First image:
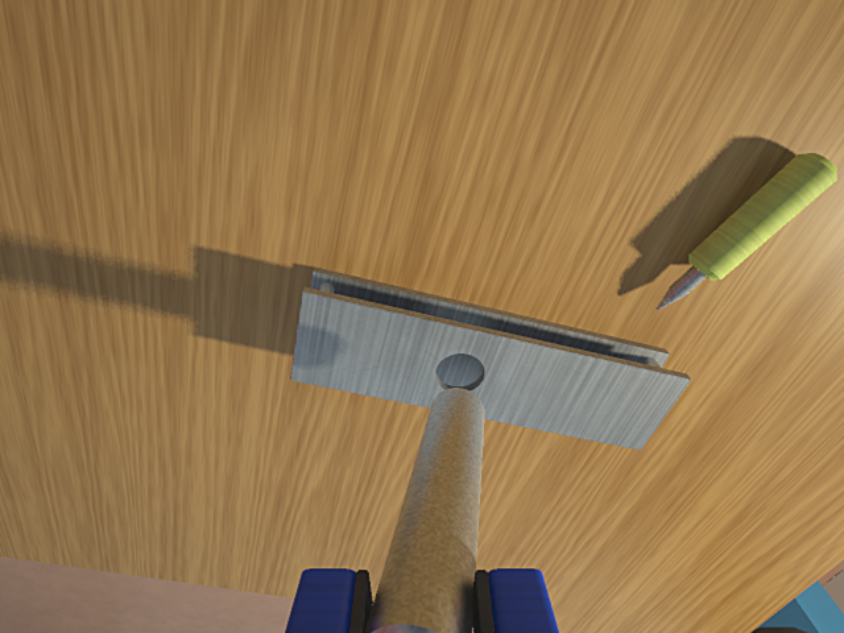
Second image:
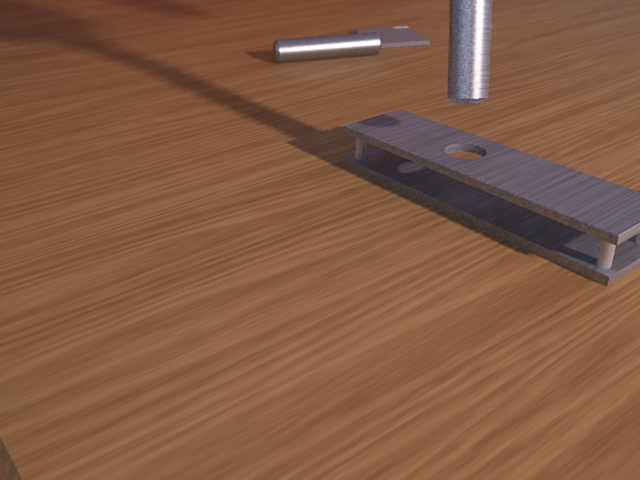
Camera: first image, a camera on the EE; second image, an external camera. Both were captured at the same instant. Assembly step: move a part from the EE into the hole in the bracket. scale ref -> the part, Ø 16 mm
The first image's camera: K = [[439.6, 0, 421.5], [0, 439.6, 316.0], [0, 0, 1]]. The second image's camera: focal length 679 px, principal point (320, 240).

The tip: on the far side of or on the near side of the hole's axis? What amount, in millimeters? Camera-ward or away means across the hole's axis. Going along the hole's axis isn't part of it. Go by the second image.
far side, 2.5 mm
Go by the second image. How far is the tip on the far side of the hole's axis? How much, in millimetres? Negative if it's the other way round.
2.5
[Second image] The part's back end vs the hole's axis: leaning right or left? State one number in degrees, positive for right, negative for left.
-4
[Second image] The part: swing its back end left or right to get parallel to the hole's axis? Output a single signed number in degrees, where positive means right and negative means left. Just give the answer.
4
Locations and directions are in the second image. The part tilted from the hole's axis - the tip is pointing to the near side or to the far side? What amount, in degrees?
near side, 15°
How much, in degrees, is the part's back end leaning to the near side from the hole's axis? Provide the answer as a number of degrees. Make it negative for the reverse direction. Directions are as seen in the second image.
-15
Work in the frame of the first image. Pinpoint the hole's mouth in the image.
(459, 374)
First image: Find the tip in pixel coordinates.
(458, 409)
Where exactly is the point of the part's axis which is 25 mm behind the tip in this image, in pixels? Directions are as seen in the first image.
(449, 459)
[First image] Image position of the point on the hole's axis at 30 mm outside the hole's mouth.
(467, 439)
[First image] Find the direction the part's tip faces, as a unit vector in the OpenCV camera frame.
[0.16, -0.30, 0.94]
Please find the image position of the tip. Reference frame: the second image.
(467, 102)
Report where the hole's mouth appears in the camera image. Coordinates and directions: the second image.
(465, 151)
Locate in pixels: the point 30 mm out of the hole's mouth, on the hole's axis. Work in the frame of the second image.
(472, 78)
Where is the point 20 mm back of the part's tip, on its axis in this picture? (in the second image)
(469, 50)
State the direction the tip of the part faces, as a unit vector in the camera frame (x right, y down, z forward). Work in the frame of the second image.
[0.02, 0.97, 0.24]
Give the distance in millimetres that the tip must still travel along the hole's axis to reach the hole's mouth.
19.5 mm
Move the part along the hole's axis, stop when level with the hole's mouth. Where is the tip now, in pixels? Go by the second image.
(462, 148)
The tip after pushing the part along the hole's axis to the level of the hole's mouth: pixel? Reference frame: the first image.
(454, 369)
